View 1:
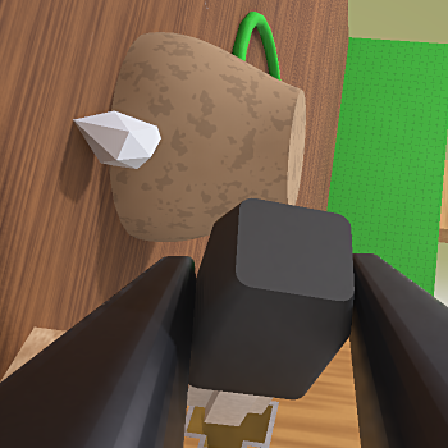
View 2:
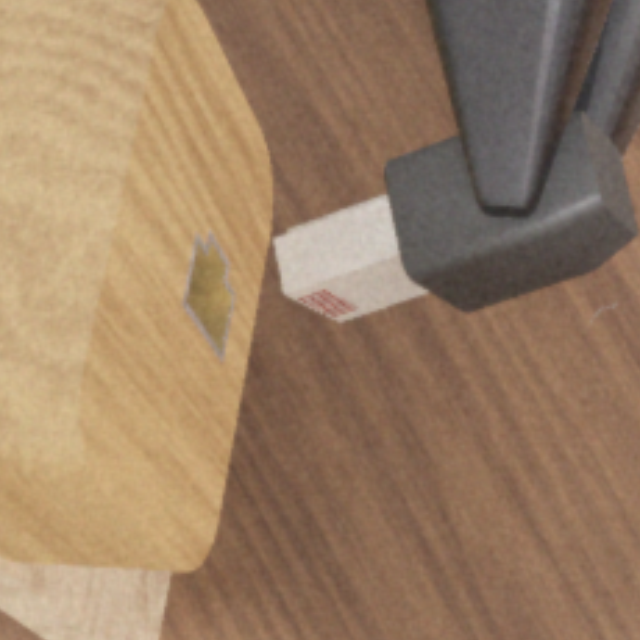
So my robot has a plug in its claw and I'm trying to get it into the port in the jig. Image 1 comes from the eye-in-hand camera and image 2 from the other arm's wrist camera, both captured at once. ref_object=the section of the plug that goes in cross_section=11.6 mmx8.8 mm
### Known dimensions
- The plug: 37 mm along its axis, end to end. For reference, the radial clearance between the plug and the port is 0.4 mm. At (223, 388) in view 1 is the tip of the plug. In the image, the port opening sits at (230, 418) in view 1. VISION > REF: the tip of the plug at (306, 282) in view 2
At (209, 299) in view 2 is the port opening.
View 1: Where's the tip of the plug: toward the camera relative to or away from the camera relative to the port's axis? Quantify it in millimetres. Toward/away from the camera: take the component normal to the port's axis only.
2.6 mm toward
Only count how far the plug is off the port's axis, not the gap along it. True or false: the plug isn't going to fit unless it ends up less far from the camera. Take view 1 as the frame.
False
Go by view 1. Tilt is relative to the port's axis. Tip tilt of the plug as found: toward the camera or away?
As found, the tip is tilted 18° away from the camera.
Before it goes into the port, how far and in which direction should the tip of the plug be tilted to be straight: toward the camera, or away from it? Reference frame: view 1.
18° toward the camera
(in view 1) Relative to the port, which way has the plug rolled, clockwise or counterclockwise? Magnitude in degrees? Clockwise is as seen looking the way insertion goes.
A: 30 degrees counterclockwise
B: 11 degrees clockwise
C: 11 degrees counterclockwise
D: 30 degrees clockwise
C
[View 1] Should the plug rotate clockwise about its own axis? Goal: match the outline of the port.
yes
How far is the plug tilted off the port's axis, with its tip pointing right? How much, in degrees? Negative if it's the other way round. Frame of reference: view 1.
-13
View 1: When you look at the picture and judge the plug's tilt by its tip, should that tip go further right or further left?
The tip should go further right.
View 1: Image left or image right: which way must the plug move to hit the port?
Image right
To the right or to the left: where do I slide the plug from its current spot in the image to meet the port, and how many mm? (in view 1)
To the right, 0.6 mm
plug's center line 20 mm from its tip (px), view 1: (256, 325)
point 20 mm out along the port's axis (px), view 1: (223, 329)
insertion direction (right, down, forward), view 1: [0.00, 0.77, 0.64]
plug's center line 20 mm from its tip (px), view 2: (465, 226)
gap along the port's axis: 10.5 mm
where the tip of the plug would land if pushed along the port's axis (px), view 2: (213, 277)
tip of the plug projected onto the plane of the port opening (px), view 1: (227, 432)
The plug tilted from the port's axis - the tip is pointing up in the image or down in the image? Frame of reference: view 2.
down
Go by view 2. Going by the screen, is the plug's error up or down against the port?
The error is up on the screen.
